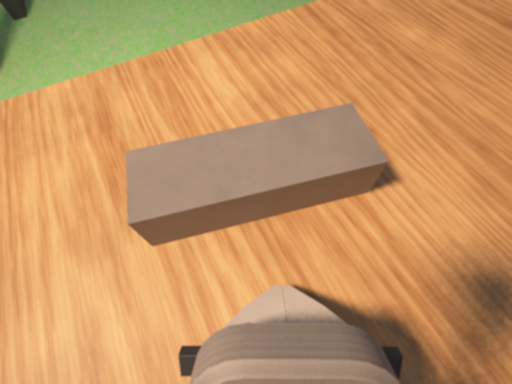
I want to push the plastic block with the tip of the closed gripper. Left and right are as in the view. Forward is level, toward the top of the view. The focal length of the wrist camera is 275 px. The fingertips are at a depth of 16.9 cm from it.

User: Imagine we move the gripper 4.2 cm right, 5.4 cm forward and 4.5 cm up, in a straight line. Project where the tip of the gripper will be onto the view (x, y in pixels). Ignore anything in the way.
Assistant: [354, 176]

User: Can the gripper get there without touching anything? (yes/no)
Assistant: yes

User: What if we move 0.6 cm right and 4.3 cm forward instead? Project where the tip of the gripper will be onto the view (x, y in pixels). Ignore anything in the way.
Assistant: [287, 226]

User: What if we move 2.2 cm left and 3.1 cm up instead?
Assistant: [242, 281]
